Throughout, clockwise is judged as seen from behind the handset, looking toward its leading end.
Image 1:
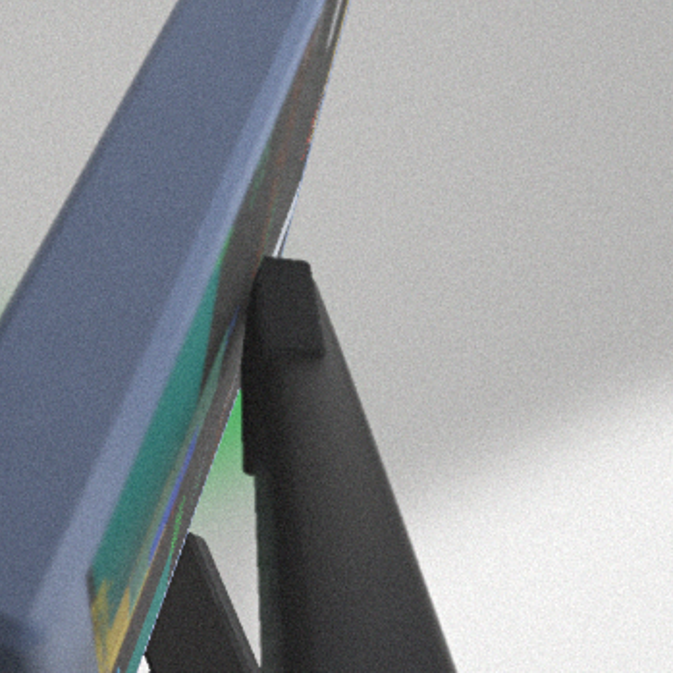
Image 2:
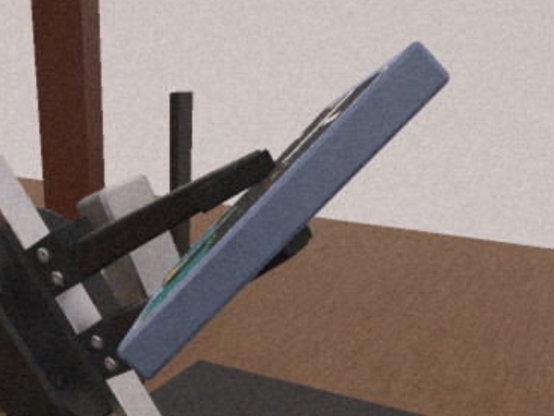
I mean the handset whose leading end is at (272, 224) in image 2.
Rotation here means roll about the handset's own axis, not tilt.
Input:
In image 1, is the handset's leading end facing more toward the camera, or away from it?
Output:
away

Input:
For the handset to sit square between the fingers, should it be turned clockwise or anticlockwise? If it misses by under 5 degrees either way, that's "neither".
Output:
anticlockwise

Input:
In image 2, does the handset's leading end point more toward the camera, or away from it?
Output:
toward

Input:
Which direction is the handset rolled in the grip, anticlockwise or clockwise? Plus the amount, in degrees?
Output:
16 degrees clockwise
